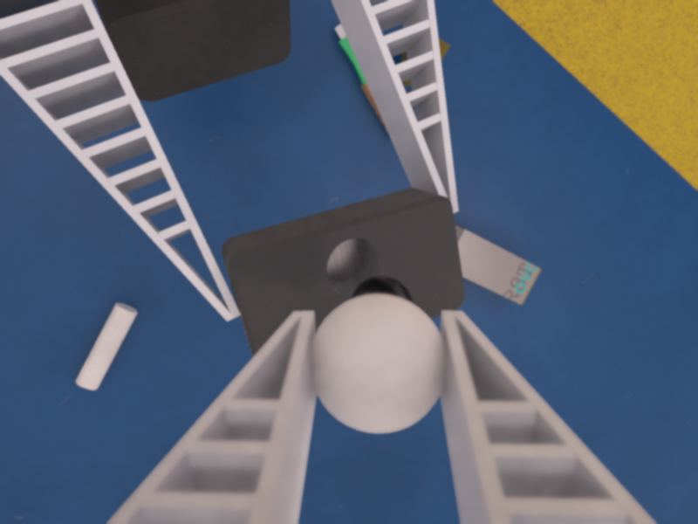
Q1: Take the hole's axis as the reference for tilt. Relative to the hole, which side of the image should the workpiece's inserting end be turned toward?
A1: Left

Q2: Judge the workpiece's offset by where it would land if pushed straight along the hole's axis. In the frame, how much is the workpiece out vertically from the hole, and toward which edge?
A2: 3.1 mm, toward the bottom edge

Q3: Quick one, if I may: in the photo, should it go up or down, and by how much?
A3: Up, 3.1 mm

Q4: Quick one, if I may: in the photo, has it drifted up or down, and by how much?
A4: Down, 3.1 mm
